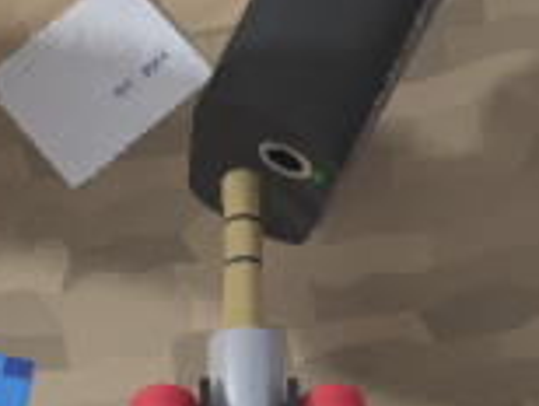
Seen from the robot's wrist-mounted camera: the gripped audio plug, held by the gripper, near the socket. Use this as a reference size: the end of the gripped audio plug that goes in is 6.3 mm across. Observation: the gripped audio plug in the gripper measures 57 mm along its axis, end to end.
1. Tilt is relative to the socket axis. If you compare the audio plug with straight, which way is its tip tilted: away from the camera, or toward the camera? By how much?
Away from the camera, 12 degrees

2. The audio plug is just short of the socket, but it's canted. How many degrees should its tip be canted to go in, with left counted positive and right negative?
-25°

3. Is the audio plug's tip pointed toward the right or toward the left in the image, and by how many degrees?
Toward the left, 25°

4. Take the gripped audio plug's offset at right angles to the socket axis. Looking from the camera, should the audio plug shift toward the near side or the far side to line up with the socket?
Near side

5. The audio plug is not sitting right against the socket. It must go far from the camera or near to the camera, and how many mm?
Near to the camera, by 4.6 mm.

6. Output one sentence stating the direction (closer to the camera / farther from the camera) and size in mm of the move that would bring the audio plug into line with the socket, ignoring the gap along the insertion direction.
Move it 4.6 mm closer to the camera.

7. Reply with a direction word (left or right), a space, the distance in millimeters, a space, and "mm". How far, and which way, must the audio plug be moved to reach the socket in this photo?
right 5.4 mm

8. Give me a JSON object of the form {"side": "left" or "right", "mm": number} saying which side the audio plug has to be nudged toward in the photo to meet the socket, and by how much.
{"side": "right", "mm": 5.4}
